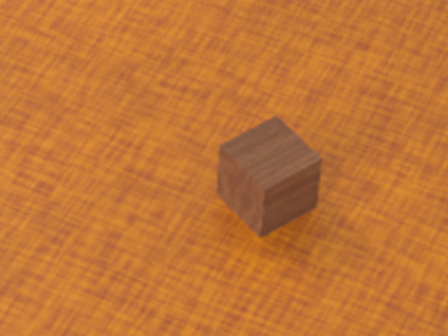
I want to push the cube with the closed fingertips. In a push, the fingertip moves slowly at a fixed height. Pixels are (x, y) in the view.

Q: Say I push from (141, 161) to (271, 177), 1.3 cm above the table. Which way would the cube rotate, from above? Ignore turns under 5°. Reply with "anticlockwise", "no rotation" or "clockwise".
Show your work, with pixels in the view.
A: In the view, it goes mostly right.
The center of mass is at (268, 176).
The push's line passes through the center of mass.
Pushing right, through the center of mass, slides it with almost no turn.
Answer: no rotation
